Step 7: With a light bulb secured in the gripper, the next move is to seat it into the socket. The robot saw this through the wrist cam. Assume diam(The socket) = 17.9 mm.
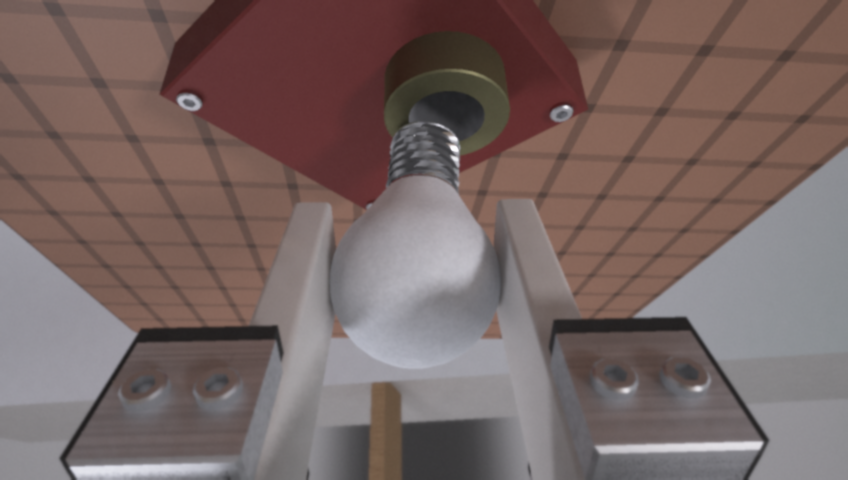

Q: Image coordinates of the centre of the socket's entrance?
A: [446, 118]
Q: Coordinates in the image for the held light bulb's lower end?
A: [425, 143]
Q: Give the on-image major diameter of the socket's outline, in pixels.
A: 76
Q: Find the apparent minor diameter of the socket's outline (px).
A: 52
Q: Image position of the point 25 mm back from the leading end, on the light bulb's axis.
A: [419, 229]
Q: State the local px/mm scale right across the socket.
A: 4.2
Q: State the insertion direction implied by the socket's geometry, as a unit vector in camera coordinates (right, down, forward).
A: [-0.02, -0.87, 0.49]
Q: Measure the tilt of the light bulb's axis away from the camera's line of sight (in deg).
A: 47
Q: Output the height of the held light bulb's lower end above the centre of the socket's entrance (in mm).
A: 2.4
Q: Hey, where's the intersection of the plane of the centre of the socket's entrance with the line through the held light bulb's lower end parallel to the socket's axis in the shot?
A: [425, 136]
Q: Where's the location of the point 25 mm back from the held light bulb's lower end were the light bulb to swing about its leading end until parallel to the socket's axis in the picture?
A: [428, 232]
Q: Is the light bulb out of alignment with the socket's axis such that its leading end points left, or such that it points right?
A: right
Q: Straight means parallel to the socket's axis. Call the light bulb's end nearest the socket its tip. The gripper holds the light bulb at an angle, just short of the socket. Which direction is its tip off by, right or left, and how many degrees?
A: Right, 5 degrees
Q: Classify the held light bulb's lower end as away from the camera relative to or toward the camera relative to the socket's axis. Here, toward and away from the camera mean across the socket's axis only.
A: away
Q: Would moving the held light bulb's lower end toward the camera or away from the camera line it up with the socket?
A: toward
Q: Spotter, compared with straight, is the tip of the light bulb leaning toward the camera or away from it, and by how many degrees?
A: Away from the camera, 3°
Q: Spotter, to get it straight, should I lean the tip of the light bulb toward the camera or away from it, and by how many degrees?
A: Toward the camera, 3°
